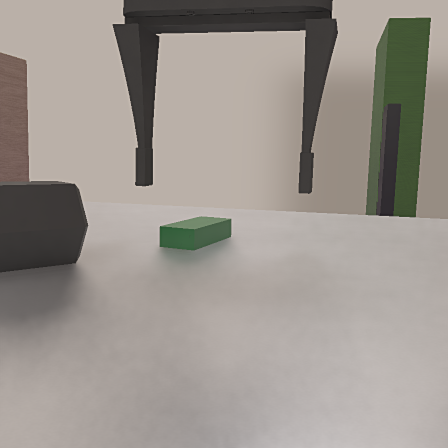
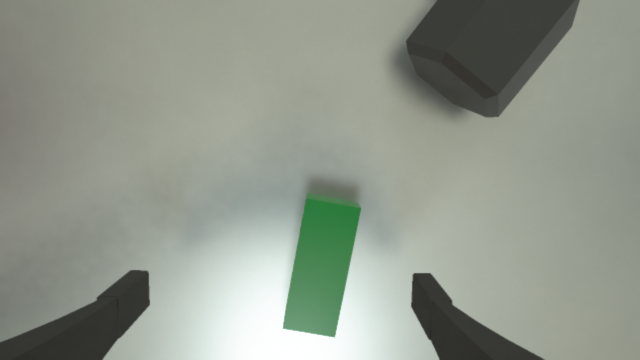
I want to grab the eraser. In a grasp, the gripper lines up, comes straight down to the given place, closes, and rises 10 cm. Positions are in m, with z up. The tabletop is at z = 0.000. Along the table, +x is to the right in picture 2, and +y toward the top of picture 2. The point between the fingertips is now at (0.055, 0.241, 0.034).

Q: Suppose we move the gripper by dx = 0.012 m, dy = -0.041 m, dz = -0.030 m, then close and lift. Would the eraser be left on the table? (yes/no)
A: yes

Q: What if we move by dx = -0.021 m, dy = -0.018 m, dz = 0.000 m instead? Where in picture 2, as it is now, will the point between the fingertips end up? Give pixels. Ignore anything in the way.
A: (224, 337)

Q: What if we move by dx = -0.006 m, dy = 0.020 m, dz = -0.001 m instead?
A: (265, 236)

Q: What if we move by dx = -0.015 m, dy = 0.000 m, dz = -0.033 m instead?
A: (253, 261)

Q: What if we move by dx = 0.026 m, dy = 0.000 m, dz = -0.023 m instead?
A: (348, 267)

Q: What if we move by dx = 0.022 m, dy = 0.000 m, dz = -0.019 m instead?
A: (338, 271)

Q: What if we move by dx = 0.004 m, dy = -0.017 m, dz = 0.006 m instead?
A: (292, 341)
